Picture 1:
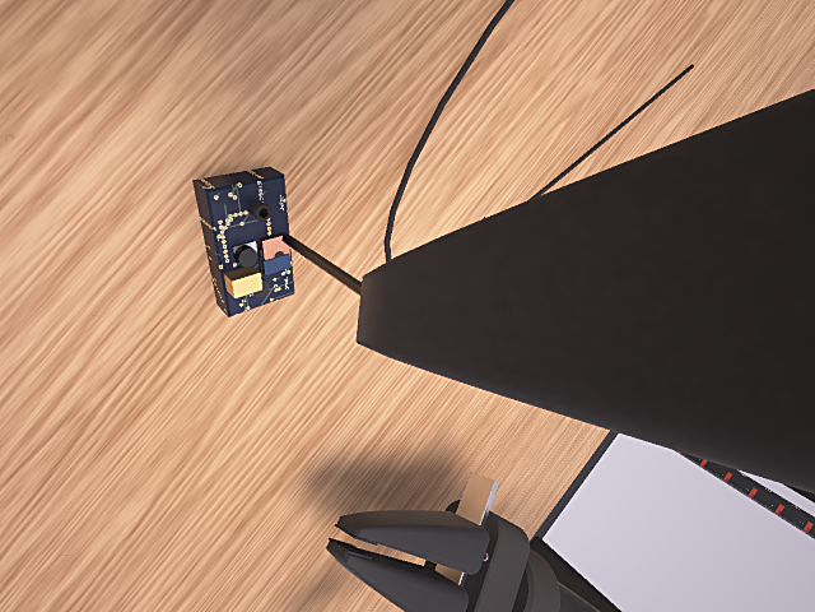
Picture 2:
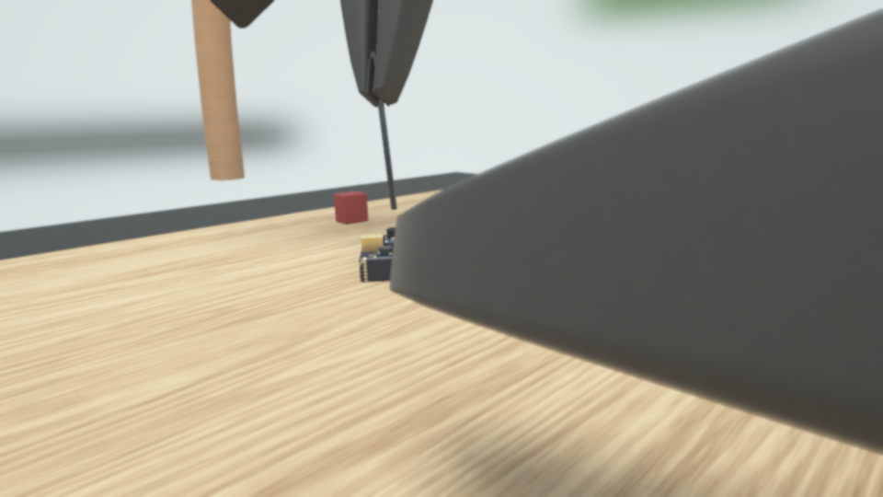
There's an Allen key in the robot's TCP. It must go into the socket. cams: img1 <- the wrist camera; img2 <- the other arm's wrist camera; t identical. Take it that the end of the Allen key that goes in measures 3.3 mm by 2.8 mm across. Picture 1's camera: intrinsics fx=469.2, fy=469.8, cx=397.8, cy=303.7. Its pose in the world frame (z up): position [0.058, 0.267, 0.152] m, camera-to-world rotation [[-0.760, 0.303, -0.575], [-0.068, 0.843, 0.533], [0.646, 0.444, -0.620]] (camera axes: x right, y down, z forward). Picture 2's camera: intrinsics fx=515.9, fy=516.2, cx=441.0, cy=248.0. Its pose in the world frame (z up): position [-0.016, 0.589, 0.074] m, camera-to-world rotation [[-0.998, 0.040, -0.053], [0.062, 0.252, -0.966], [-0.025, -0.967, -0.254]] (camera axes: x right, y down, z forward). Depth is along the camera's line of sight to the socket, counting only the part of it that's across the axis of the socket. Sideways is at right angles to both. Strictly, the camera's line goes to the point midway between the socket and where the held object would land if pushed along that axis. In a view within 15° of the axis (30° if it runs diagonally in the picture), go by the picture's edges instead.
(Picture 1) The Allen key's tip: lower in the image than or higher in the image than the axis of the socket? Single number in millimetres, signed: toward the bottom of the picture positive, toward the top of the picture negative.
+2.4
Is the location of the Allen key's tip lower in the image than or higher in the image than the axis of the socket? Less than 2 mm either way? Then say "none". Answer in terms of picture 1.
Lower
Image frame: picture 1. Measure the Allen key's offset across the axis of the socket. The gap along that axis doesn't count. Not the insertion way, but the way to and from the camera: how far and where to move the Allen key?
4.8 mm closer to the camera
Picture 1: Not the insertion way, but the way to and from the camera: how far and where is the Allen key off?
4.8 mm too far from the camera
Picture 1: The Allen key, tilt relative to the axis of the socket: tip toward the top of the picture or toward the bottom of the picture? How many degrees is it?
Down, 0.8°
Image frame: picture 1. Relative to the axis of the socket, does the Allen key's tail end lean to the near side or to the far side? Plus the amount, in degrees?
Near side, 7.3°
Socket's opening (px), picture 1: (263, 213)
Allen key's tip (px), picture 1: (286, 238)
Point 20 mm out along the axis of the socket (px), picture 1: (295, 235)
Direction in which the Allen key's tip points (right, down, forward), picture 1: [-0.59, -0.38, 0.71]
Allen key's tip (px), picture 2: (394, 209)
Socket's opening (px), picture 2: (392, 228)
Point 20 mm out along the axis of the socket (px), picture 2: (390, 190)
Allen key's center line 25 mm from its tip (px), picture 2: (387, 159)
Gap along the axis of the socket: 10.8 mm
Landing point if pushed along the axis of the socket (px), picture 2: (395, 230)
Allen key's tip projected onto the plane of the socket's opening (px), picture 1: (269, 226)
